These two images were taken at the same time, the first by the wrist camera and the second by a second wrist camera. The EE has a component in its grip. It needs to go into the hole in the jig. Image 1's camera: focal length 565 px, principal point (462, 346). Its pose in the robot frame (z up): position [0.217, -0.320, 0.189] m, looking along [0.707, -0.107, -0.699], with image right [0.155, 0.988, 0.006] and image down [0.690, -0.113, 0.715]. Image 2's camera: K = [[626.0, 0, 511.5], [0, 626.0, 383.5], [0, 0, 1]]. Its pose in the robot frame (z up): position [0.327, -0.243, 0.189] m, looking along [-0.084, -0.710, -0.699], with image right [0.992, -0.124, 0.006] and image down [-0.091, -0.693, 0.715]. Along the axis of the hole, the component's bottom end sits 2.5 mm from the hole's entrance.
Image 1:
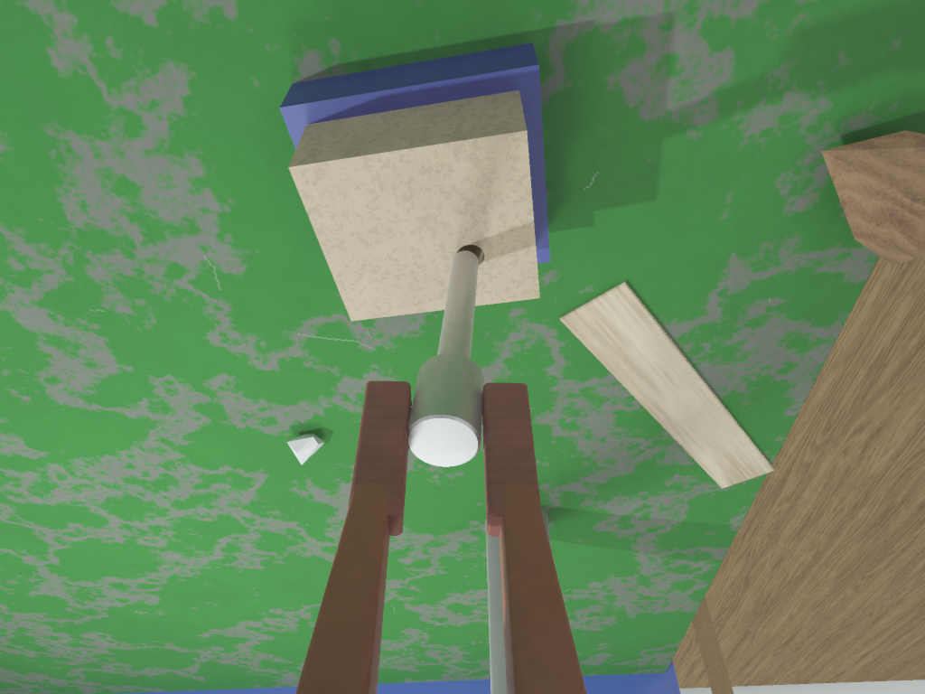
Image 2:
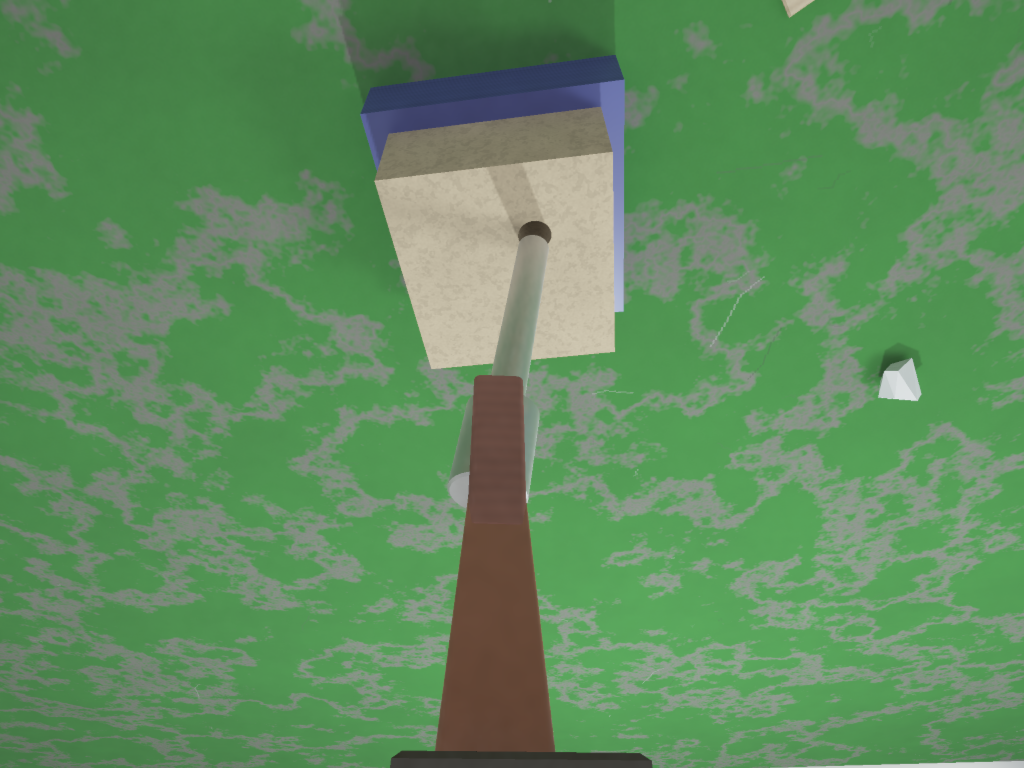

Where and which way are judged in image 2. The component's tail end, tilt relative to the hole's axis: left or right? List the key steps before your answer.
Tip at (534, 245)
30 mm back along its center line: (519, 324)
If it were straight, that would be at (538, 318)
The difference has a component of 19.3 px left
At about 4.34 px/mm, that's 19.3 / 4.34 = 4.4 mm
Its tail end leans asin(4.4 / 30) = 8° that way, so its tip points right
So: Left
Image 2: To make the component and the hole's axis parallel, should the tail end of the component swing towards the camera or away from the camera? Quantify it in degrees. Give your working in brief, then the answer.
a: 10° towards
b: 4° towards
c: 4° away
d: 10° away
If it were straight, the component would be seen about 33° from end-on
It's seen about 37° from end-on
Its tail end leans 37 - 33 = 4° away from the camera, so its tip points towards the camera
So: b
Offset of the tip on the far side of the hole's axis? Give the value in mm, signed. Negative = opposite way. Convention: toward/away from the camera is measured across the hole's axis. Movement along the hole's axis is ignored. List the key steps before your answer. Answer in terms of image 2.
Image 2: tip at (534, 245), hole at (534, 235)
Image 1: tip at (465, 260), hole at (470, 256)
Let g be the gap along the axis, d the offset away from image 2's camera, and s the offset to the right in image 2
s ≈ -0.4 mm
In image 2 it looks 2.5 mm out along the axis: 0.54 g + 0.84 d = 2.5
In image 1 it looks -1.4 mm across the axis (right is positive): -1.0 d + 0.07 s = -1.4
Solving: g = 2.5 mm, d = 1.4 mm
So: 1.4
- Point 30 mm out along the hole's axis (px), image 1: (472, 322)
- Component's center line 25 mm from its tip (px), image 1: (460, 305)
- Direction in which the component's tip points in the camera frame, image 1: [0.07, -0.61, 0.79]
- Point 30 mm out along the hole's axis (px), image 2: (539, 307)
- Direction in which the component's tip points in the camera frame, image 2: [0.14, -0.75, 0.64]
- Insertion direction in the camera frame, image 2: [-0.01, -0.71, 0.70]
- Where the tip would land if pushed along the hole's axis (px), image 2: (533, 240)
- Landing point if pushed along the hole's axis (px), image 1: (465, 255)
